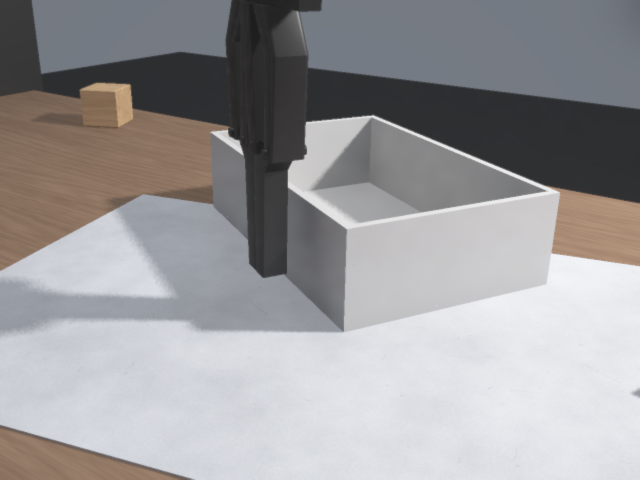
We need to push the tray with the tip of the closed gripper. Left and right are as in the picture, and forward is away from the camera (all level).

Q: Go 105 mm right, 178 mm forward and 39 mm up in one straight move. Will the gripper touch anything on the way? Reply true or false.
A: true
